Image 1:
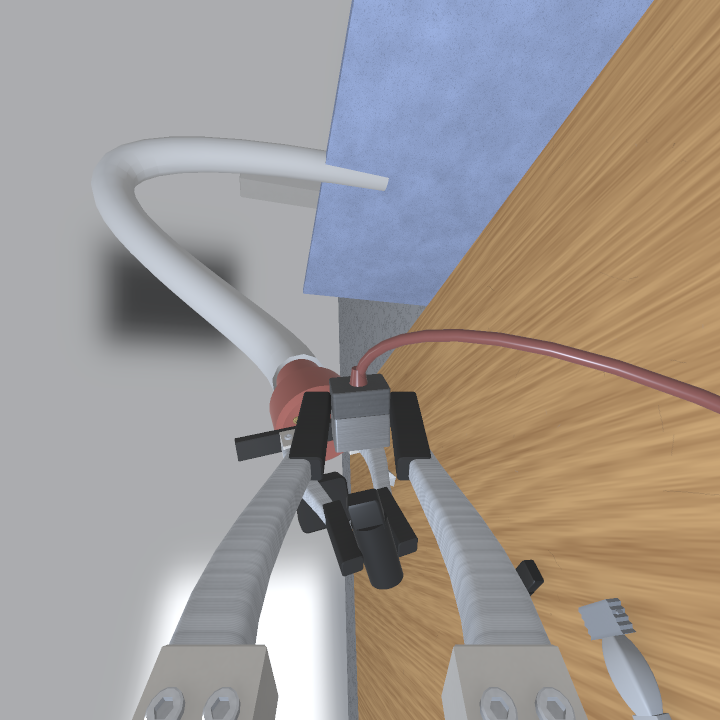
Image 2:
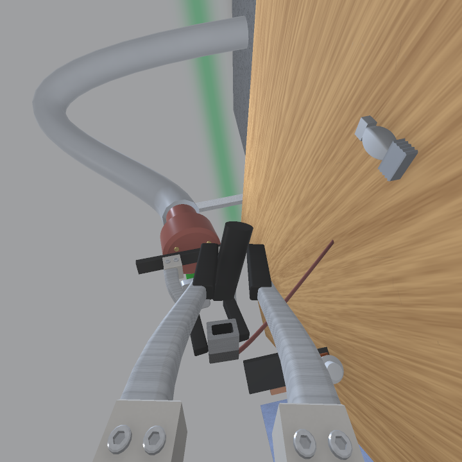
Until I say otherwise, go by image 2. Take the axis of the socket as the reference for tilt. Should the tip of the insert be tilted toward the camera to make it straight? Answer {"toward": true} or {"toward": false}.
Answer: {"toward": false}

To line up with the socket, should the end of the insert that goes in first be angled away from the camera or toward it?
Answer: away

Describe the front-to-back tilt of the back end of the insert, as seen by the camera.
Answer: Leaning away from the camera

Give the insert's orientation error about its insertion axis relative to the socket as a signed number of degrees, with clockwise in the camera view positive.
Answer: -7°

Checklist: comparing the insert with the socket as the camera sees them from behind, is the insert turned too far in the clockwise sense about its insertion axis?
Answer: No

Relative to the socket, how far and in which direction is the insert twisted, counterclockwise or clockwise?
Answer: It's twisted 7° counterclockwise.

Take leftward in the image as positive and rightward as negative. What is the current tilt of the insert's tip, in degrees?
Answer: 12°

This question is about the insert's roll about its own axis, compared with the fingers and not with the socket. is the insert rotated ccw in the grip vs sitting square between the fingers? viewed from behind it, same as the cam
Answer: yes
